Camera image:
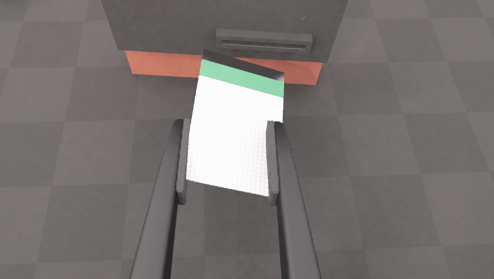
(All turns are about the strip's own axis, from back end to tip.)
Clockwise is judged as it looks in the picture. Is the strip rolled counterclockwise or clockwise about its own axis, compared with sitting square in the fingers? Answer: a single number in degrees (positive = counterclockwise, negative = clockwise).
-17
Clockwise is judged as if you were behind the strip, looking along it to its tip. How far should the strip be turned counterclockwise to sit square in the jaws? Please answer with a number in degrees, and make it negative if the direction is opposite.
+17
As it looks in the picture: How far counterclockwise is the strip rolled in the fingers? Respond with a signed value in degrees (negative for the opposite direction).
-17
